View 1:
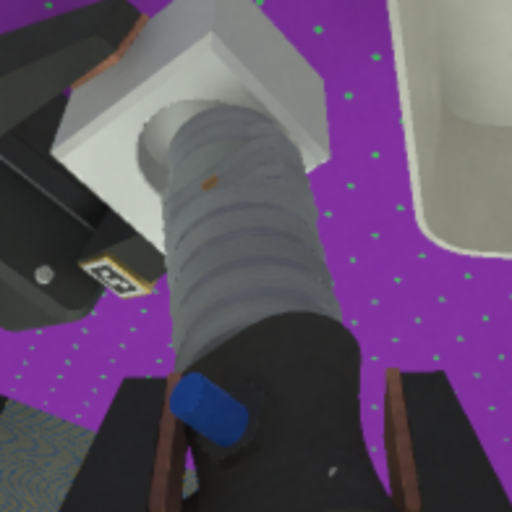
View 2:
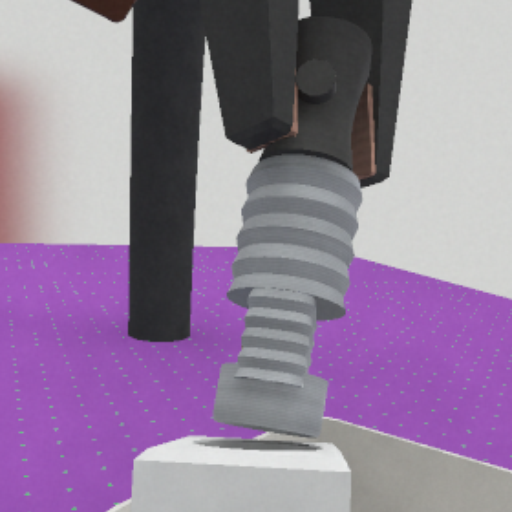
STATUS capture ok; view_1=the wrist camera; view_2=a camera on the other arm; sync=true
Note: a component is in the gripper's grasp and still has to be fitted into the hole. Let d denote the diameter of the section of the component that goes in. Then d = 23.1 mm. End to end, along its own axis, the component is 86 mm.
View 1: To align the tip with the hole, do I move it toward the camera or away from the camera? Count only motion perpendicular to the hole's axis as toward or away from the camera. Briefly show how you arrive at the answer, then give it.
View 1: tip at [226, 153], hole at [201, 156]
View 2: tip at [265, 429], hole at [257, 444]
Let g be the gap along the axis, d the offset away from view 1's camera, and s the offset to the right in view 1
s ≈ 4.9 mm
In view 1 it looks -1.2 mm out along the axis: 0.57 g + 0.82 d - 0.02 s = -1.2
In view 2 it looks 3.3 mm out along the axis: 1.0 g - 0.06 d + 0.05 s = 3.3
Solving: g = 2.9 mm, d = -3.3 mm
So: away
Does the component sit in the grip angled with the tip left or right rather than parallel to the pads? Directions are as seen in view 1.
left
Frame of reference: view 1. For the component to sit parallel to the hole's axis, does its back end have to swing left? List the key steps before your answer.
Tip at [226, 153]
50 mm back along its center line: [260, 346]
If it were straight, that would be at [211, 343]
The difference has a component of 49.2 px right
At about 6.72 px/mm, that's 49.2 / 6.72 = 7.3 mm
Its back end leans asin(7.3 / 50) = 8° that way, so its tip points left
So: yes
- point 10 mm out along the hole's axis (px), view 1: [197, 186]
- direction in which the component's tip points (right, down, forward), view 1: [-0.15, -0.54, 0.83]
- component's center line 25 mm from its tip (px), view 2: [284, 314]
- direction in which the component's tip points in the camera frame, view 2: [-0.17, 0.97, -0.16]
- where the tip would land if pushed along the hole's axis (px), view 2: [264, 443]
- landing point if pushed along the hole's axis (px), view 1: [227, 144]
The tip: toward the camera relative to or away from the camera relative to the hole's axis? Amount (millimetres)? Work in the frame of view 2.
5.7 mm away
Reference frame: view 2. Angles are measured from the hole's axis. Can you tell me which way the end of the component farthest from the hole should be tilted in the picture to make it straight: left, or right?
Left
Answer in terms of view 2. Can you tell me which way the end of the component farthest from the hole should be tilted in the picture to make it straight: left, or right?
Left
